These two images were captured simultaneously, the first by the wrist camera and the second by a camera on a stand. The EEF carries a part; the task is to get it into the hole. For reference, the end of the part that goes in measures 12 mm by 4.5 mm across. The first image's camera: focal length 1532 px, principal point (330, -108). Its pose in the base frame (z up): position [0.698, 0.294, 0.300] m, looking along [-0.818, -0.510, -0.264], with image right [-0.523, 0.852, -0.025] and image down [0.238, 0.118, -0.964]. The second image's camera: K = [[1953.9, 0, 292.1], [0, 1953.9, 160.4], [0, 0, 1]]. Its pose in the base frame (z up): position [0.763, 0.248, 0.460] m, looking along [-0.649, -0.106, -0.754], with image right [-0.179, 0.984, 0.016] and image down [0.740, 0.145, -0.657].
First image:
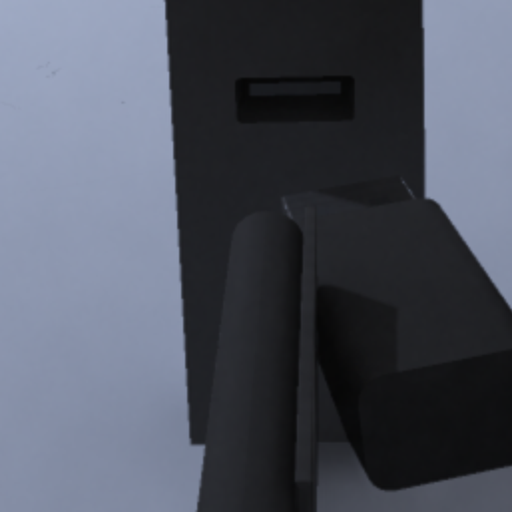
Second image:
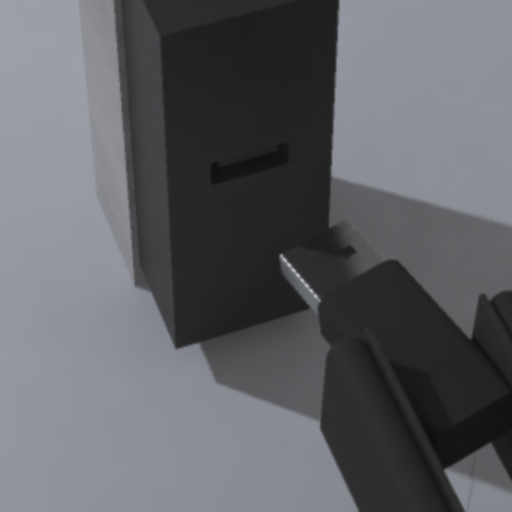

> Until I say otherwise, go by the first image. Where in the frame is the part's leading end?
(343, 206)

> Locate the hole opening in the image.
(295, 99)

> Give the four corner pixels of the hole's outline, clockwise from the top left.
(234, 78), (354, 75), (355, 120), (236, 123)

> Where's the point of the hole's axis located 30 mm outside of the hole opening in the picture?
(287, 235)

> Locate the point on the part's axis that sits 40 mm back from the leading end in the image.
(449, 409)

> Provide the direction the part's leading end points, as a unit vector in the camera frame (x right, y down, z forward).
[-0.18, -0.17, 0.97]

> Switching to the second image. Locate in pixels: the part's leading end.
(313, 245)

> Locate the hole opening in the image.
(250, 163)

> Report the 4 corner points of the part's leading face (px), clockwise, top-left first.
(278, 254), (346, 217), (348, 237), (281, 273)

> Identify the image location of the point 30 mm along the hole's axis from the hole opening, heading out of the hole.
(323, 312)

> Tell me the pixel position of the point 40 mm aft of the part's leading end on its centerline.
(470, 423)

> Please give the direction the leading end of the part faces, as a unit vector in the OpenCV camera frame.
[-0.53, -0.58, 0.62]

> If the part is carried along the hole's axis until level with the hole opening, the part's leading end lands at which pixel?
(279, 177)

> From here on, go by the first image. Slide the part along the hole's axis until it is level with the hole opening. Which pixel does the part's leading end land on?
(342, 144)

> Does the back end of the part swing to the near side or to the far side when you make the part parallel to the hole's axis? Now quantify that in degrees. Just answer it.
far side, 6°

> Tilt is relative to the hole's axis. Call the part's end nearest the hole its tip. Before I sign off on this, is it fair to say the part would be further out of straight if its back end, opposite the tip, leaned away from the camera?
No

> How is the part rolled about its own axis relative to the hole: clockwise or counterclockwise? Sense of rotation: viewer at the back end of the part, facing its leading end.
counterclockwise

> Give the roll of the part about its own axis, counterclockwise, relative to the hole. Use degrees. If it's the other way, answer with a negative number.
5

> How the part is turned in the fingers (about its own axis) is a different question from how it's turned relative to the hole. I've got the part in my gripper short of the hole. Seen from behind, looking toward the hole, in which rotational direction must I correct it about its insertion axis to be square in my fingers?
Clockwise

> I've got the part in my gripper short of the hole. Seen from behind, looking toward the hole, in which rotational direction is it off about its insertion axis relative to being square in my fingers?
Counter-clockwise

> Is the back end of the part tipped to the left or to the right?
right

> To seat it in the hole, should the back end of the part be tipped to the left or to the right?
left

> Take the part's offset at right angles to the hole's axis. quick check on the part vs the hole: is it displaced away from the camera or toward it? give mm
away from the camera, 5 mm

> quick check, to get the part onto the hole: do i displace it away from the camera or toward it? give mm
toward the camera, 5 mm

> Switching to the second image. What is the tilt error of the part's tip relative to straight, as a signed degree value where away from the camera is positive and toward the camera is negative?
+2°
